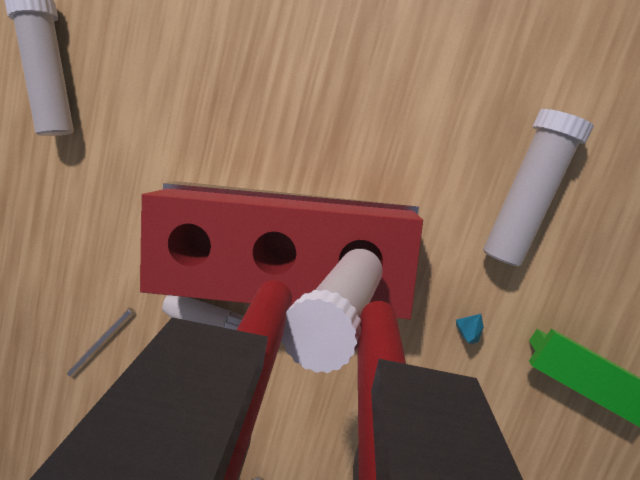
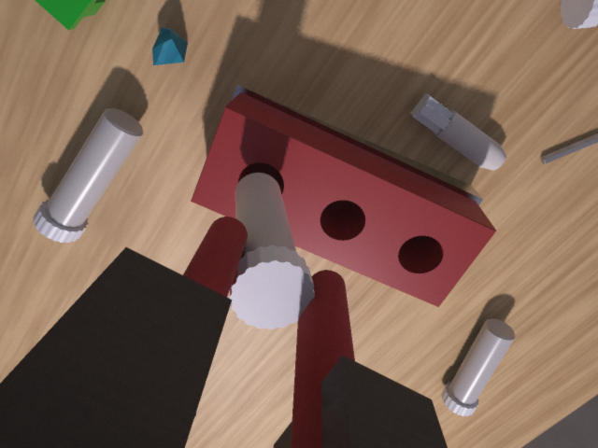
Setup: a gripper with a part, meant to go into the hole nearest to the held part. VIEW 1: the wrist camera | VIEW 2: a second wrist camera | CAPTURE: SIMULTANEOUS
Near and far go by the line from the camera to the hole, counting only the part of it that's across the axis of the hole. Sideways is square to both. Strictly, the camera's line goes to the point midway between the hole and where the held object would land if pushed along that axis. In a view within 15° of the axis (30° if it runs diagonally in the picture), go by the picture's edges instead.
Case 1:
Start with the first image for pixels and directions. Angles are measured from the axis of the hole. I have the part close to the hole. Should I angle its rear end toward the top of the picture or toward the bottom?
Top
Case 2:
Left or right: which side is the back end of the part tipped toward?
Left
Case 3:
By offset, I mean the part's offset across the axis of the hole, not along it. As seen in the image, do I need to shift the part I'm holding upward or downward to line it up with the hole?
upward
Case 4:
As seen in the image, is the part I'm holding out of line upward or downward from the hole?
downward
